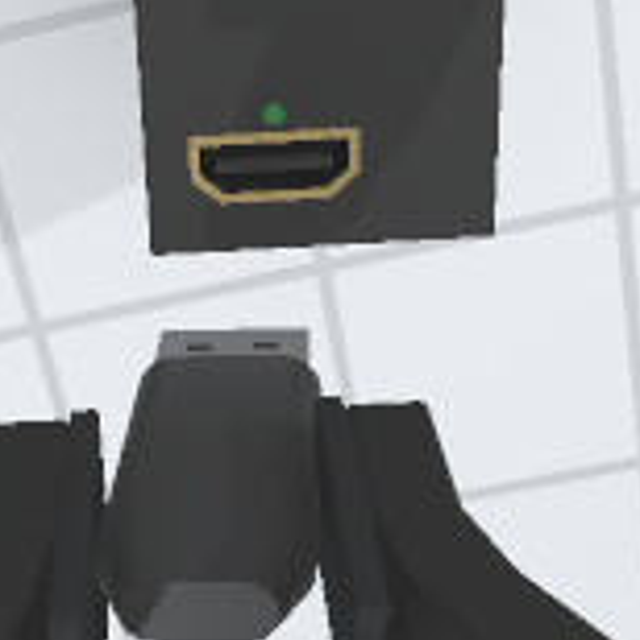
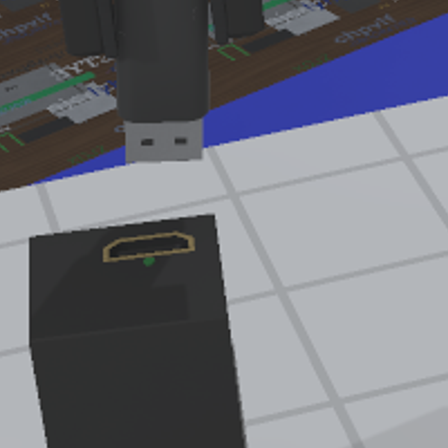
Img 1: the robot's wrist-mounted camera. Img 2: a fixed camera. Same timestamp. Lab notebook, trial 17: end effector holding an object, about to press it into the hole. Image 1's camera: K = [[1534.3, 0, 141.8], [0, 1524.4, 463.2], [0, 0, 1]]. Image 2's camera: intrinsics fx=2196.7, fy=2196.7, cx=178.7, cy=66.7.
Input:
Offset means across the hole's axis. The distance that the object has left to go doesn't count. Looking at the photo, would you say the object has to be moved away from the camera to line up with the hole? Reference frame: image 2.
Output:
No
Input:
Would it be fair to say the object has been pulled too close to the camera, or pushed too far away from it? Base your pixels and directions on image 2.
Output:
pushed
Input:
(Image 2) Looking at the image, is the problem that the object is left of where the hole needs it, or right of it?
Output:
It's right of it.
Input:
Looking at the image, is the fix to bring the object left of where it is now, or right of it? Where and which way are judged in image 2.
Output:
The fix is to bring it left.
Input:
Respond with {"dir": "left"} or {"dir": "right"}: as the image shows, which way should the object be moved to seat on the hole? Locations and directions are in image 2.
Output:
{"dir": "left"}
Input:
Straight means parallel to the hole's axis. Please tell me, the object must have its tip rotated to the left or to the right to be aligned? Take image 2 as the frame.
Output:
To the right.
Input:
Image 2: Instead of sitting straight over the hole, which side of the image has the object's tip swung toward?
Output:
Left
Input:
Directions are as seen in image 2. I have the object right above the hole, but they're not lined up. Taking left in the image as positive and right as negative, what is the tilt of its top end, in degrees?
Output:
-6°
